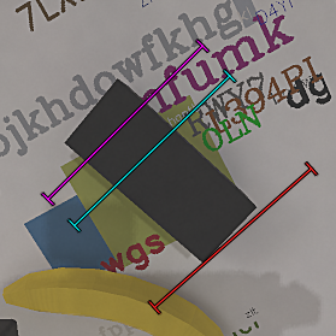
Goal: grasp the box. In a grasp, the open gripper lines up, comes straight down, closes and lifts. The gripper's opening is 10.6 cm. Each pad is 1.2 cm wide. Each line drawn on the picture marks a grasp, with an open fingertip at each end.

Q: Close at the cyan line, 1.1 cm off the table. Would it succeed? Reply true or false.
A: true
